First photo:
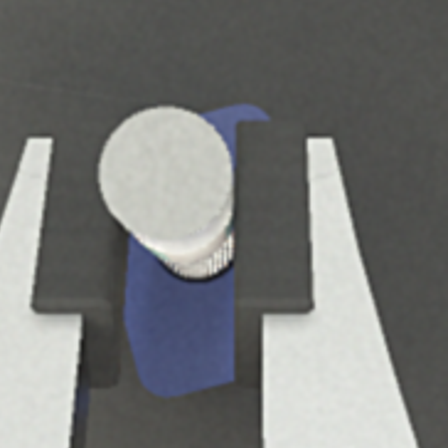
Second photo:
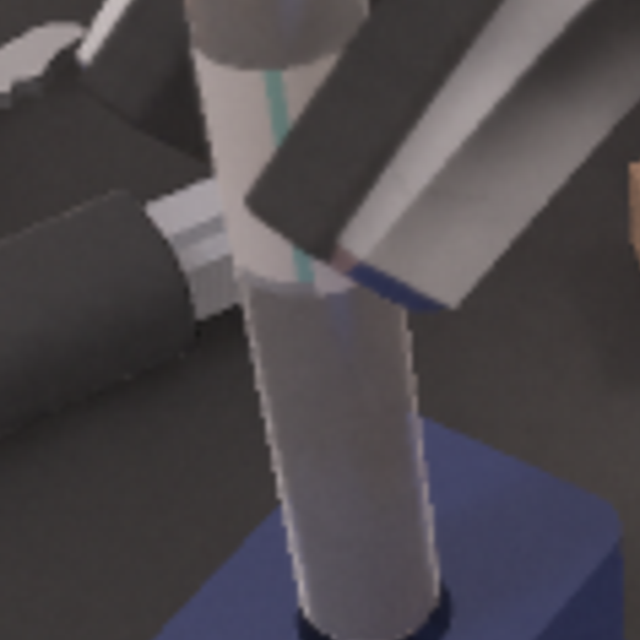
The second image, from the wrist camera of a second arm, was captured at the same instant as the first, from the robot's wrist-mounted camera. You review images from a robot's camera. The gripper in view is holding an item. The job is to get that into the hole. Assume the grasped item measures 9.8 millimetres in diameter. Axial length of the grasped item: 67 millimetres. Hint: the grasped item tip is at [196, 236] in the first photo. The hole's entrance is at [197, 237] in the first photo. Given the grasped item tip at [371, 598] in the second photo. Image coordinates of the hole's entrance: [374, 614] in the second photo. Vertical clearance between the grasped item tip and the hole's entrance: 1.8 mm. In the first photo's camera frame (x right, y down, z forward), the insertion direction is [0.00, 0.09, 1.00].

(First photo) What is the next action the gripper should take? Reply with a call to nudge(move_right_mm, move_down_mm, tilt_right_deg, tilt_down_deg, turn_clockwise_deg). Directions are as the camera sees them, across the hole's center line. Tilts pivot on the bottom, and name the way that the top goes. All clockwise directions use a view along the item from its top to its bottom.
nudge(0.0, 0.0, 0, 0, 0)
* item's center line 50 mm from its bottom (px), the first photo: [176, 196]
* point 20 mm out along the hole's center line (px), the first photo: [191, 225]
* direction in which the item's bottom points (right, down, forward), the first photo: [0.00, 0.09, 1.00]
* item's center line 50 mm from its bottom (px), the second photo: [280, 23]
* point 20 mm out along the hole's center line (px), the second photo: [342, 417]
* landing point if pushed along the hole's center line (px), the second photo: [374, 614]
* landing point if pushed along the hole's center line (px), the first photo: [197, 237]
